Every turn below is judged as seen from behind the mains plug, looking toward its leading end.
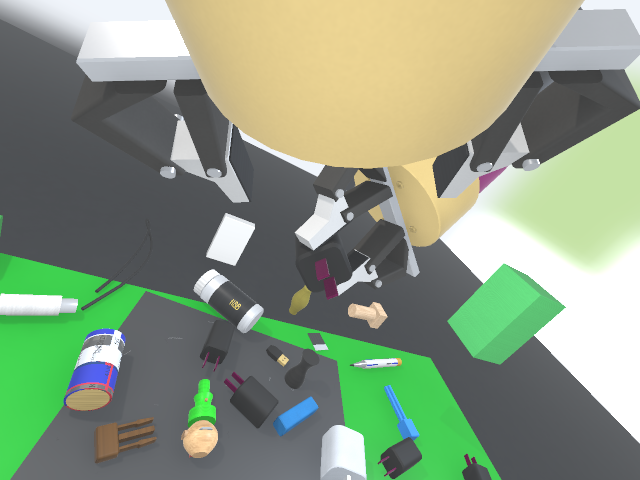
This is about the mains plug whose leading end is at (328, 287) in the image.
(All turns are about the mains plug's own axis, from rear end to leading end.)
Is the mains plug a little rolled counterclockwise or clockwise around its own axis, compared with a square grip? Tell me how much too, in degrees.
Counterclockwise, 2.0 degrees
